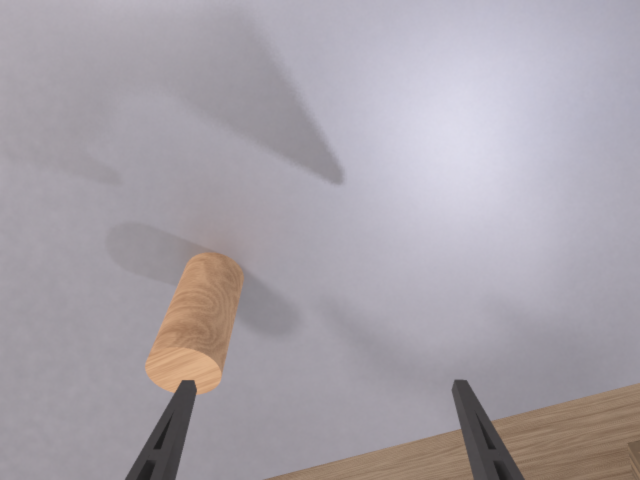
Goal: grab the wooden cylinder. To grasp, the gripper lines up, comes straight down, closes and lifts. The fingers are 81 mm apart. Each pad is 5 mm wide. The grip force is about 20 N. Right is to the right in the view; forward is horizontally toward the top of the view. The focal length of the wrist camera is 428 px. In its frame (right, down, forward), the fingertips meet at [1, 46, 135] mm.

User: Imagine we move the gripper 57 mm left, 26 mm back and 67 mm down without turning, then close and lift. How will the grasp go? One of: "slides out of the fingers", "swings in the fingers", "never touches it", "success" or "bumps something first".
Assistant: success

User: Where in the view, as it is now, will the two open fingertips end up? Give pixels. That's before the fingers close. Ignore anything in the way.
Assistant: [121, 298] and [289, 297]

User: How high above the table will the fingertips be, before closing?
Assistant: 18 mm

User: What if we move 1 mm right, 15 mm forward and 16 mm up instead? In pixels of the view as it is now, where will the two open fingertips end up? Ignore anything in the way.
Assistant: [174, 401] and [480, 401]

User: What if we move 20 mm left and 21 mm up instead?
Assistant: [103, 450] and [398, 451]

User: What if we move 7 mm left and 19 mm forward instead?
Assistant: [161, 345] and [440, 345]
